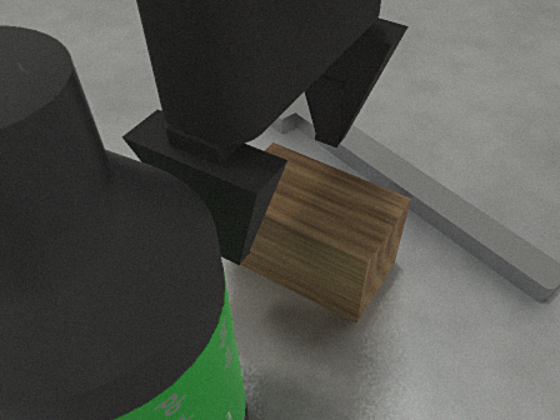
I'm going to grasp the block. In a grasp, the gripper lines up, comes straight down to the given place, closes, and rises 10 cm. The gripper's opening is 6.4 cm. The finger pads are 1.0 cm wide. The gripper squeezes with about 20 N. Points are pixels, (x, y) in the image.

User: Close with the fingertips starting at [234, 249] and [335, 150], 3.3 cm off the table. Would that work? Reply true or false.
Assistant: true
